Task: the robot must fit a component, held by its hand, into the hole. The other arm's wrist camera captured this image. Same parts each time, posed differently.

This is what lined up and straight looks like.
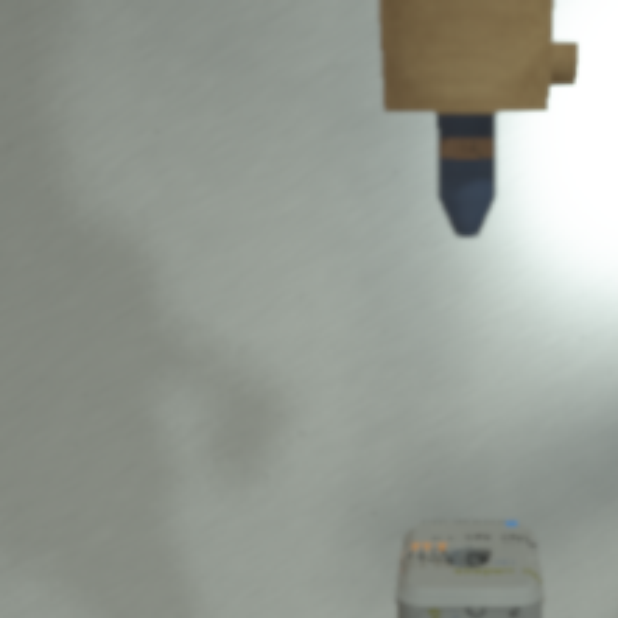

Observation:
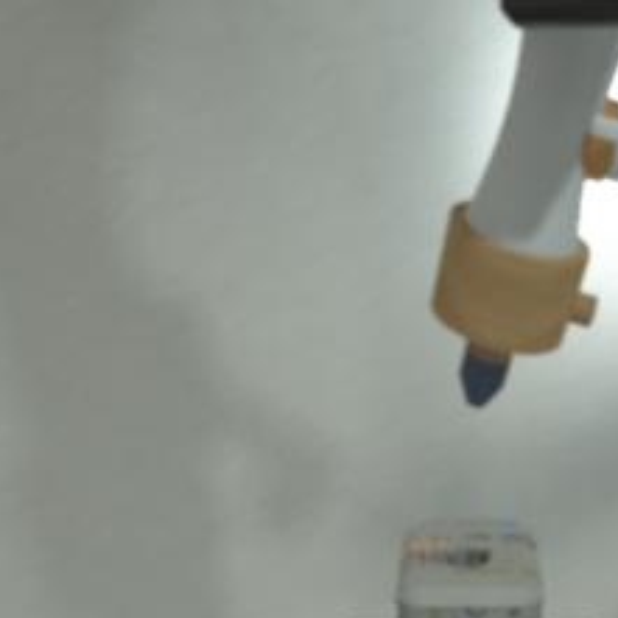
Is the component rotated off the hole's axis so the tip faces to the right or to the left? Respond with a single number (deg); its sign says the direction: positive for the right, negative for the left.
-14
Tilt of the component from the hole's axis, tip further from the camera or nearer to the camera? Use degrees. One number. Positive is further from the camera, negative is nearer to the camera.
11
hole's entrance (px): [467, 556]
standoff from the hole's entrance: 23.5 mm
